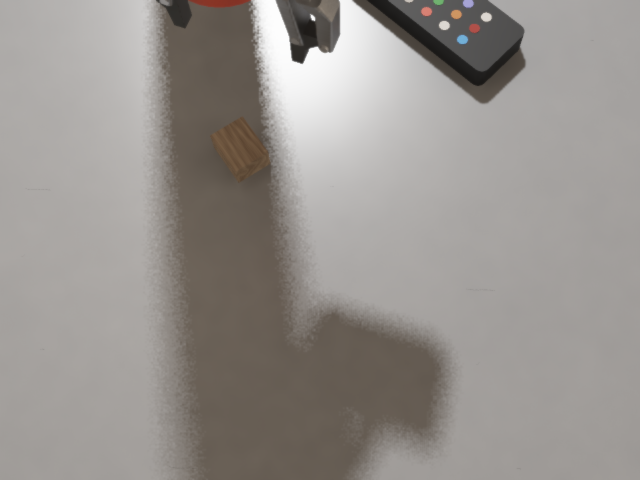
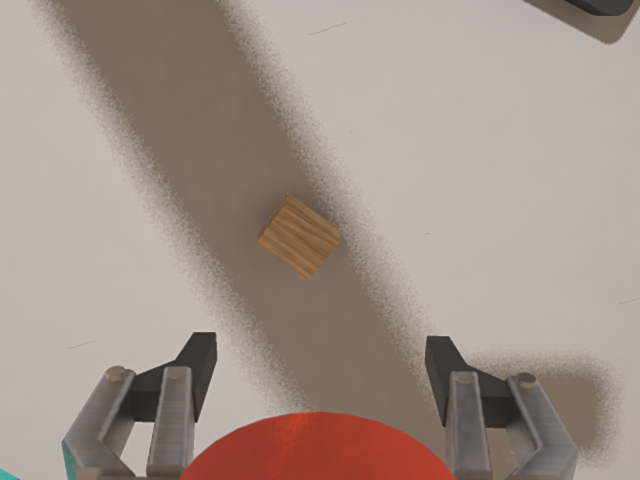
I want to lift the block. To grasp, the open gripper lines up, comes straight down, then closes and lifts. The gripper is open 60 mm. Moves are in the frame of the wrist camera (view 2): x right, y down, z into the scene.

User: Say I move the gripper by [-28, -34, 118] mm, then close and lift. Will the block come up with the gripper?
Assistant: No

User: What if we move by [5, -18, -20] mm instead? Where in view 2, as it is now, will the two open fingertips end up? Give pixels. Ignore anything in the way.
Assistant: [224, 290] and [459, 294]

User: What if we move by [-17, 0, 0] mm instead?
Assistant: [158, 346] and [367, 349]

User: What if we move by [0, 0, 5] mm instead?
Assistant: [220, 344] and [422, 347]

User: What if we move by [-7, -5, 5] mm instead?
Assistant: [196, 324] and [398, 328]
